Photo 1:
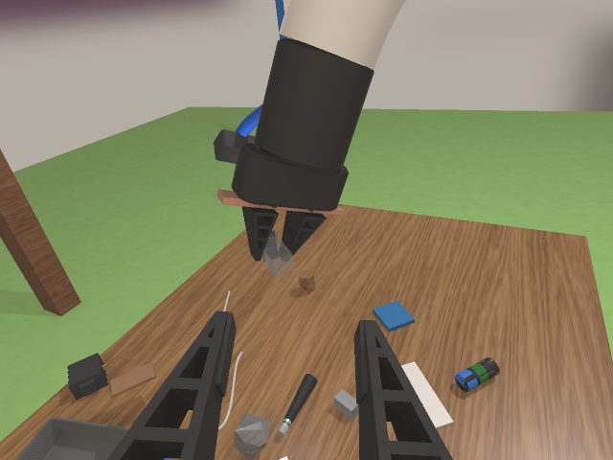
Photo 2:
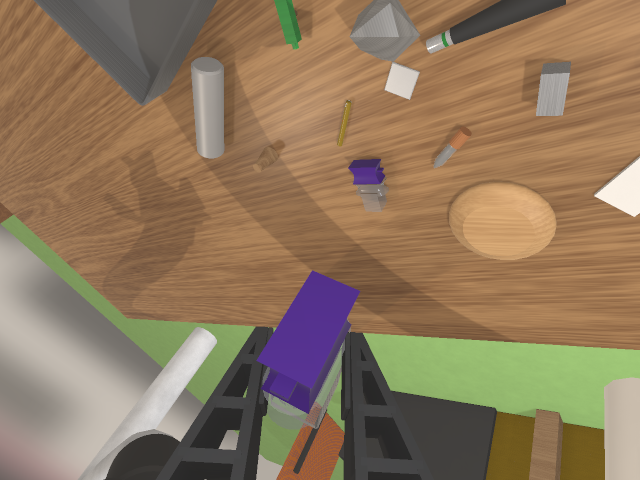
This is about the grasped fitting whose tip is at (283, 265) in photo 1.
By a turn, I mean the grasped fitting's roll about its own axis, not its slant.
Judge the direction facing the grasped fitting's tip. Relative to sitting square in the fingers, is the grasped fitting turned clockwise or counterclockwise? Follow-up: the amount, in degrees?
counterclockwise, 23°
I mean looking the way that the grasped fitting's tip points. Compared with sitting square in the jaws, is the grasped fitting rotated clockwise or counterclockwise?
clockwise
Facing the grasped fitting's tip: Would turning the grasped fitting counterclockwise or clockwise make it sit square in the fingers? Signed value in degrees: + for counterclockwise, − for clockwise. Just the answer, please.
-23
